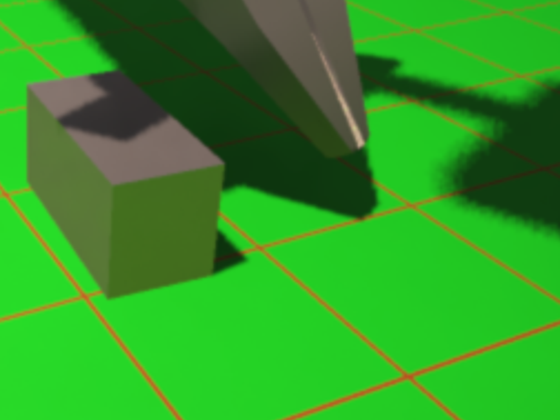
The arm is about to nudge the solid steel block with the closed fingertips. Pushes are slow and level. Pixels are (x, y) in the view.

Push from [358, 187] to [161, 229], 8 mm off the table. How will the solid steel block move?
It slides, and turns clockwise by about 50° (seen from above).
